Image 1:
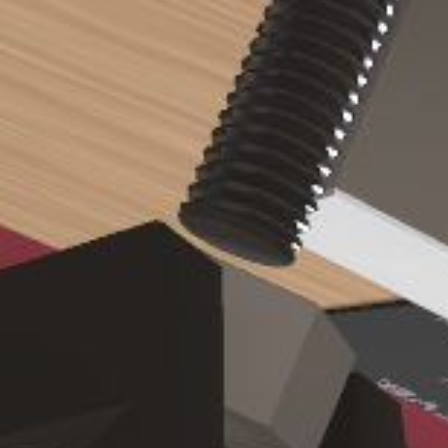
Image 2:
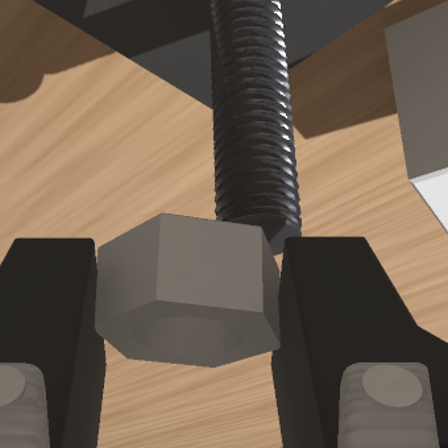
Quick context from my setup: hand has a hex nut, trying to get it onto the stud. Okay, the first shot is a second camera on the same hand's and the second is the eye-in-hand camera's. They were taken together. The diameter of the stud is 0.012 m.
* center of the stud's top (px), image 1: [234, 241]
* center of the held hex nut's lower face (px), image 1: [233, 296]
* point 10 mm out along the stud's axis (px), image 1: [192, 341]
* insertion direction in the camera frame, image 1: [0.38, -0.89, 0.24]
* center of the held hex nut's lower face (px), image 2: [191, 257]
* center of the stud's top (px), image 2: [258, 240]
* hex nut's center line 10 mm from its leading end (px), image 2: [188, 336]
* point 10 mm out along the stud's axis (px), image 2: [262, 307]
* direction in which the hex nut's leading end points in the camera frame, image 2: [0.04, -0.91, 0.41]
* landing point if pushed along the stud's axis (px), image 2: [190, 202]
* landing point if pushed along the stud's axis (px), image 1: [268, 213]
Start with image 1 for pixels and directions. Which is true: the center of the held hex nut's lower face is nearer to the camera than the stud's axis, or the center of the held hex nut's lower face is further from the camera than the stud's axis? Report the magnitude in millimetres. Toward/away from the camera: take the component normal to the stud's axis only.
13.5 mm nearer
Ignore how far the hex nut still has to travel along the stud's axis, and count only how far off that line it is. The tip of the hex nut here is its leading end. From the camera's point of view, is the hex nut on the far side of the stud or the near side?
The near side
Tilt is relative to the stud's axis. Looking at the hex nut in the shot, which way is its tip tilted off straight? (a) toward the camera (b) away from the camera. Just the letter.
b
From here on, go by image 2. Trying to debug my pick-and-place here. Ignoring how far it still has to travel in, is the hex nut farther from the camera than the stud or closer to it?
Closer
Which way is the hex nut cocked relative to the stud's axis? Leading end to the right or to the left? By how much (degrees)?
2° right
